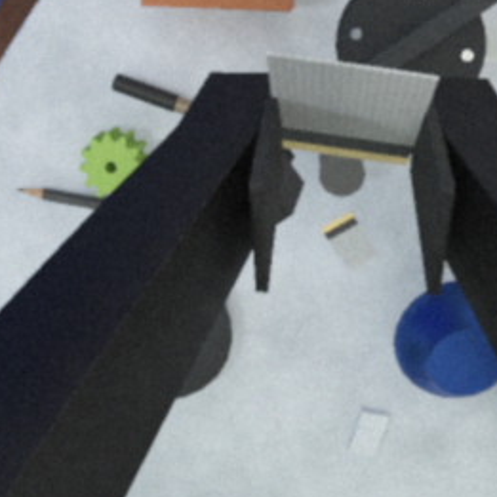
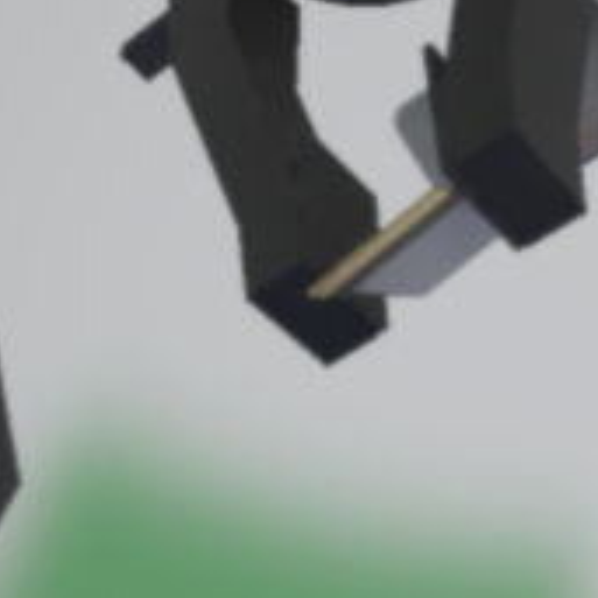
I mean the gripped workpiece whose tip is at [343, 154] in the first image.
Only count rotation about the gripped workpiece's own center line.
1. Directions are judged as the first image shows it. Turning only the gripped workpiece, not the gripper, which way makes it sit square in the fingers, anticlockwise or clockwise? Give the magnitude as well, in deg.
anticlockwise, 7°
